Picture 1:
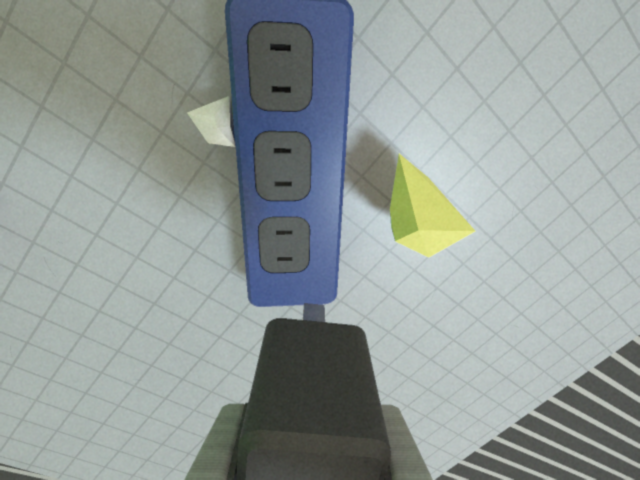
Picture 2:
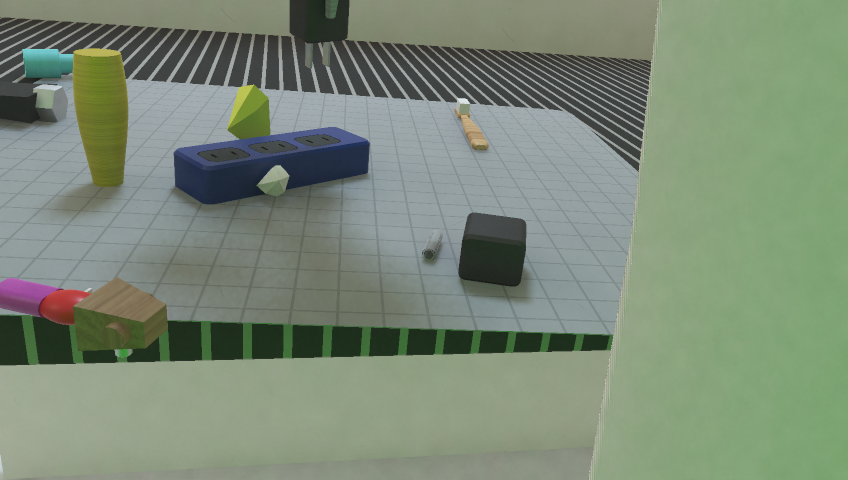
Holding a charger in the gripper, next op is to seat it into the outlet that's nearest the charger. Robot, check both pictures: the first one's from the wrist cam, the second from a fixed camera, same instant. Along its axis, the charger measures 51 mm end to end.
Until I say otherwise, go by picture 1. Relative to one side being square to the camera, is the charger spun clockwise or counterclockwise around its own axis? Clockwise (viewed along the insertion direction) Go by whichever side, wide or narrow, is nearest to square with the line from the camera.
Clockwise
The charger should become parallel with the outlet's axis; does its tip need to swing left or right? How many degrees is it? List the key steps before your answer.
Tip at [311, 322]
30 mm back along its center line: [309, 402]
If it were straight, that would be at [322, 409]
The difference has a component of 12.5 px left
At about 4.39 px/mm, that's 12.5 / 4.39 = 2.8 mm
Its rear end leans asin(2.8 / 30) = 5° that way, so its tip points right
So: 5 degrees left
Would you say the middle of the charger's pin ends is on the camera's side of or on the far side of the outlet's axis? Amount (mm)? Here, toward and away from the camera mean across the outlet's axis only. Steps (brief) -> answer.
Picture 1: tip at [311, 322], outlet at [284, 246]
Picture 2: tip at [317, 66], outlet at [317, 140]
Let g be the gap along the axis, d the offset away from picture 1's camera, and s the offset to the right in picture 1
s ≈ 7.5 mm
In picture 1 it looks 24.0 mm out along the axis: 0.46 g + 0.89 d - 0.05 s = 24.0
In picture 2 it looks 46.3 mm out along the axis: 0.96 g + 0.18 d + 0.21 s = 46.3
Solving: g = 45.9 mm, d = 3.7 mm
So: 3.7 mm to the far side
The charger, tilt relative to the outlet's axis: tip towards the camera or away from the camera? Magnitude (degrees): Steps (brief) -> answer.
If it were straight, the charger would be seen about 40° from end-on
It's seen about 36° from end-on
Its rear end leans 40 - 36 = 4° towards the camera, so its tip points away from the camera
So: 4 degrees away
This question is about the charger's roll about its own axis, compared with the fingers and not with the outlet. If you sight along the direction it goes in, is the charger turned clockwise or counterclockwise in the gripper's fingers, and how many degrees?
Clockwise, 6 degrees
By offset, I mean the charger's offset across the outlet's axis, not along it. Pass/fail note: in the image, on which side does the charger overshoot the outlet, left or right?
Right
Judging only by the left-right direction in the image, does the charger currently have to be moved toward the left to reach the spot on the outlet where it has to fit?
Yes
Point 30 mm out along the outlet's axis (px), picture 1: [285, 285]
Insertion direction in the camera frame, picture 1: [-0.11, -0.43, 0.90]
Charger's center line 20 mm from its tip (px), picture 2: [318, 35]
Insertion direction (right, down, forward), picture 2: [-0.09, 0.92, 0.39]
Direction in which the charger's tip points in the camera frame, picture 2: [-0.11, 0.86, 0.50]
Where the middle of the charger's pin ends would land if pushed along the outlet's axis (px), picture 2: [315, 136]
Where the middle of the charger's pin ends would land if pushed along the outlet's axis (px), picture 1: [302, 252]
